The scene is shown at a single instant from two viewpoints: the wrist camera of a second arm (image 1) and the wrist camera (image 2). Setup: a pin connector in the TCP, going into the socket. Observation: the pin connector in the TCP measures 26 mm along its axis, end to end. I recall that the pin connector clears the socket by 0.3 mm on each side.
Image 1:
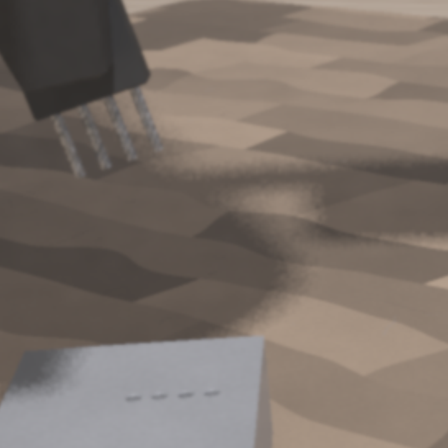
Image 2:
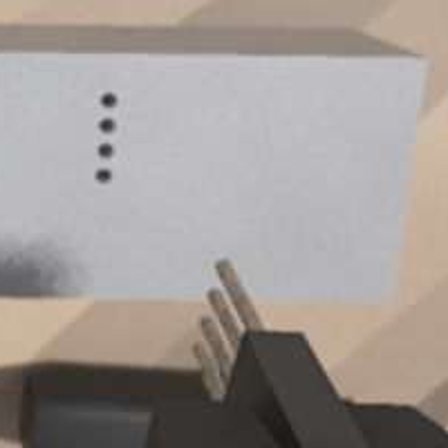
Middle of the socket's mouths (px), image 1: [172, 395]
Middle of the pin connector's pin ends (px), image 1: [119, 163]
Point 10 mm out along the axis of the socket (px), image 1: [164, 325]
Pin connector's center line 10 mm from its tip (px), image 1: [89, 88]
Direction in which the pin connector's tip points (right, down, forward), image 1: [0.32, 0.88, 0.35]
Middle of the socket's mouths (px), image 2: [106, 139]
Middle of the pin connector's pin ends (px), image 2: [210, 307]
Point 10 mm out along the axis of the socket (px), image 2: [132, 171]
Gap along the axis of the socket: 32 mm
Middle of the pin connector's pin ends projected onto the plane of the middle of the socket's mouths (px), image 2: [100, 162]
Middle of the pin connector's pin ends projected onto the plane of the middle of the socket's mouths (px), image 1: [148, 395]
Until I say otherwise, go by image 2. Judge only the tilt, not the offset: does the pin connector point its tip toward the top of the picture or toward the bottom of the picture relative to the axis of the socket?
Up
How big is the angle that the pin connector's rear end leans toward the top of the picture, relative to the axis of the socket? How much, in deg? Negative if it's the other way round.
-15
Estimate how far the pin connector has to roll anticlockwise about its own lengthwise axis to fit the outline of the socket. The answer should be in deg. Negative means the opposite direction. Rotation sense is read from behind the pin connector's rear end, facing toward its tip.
0
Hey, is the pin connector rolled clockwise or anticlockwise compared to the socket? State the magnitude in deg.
0°
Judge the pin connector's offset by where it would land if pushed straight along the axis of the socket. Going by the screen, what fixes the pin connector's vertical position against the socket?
Bring it higher
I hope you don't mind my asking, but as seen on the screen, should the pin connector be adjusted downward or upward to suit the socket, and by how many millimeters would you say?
Upward, 3 mm
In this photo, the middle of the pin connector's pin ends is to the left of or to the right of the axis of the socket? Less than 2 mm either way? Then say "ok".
ok
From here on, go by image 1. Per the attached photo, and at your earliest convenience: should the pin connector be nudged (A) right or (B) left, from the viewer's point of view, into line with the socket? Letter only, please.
A
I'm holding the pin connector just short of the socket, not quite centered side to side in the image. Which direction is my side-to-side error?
Leftward.
